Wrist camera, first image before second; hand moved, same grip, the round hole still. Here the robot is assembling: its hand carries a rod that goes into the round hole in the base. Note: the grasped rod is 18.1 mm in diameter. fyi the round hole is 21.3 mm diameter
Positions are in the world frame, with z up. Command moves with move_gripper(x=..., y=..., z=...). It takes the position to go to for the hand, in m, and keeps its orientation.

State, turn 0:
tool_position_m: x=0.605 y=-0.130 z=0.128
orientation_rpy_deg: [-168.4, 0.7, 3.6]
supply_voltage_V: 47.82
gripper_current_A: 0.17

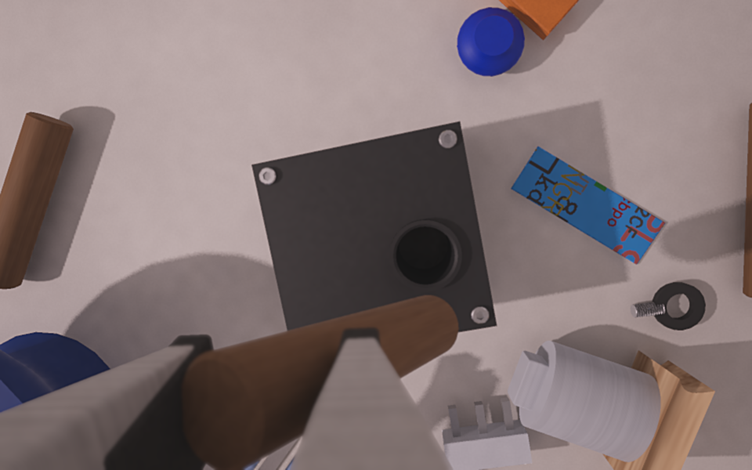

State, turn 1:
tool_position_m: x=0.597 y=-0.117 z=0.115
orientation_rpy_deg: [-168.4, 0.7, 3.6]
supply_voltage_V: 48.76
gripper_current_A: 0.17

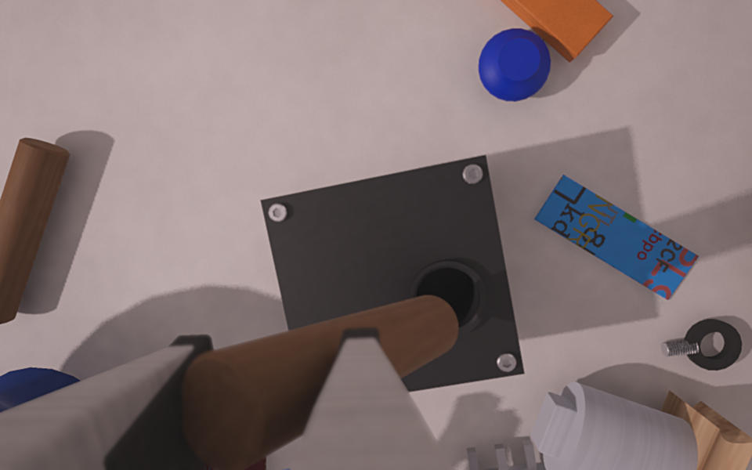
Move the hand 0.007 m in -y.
move_gripper(x=0.597, y=-0.124, z=0.115)
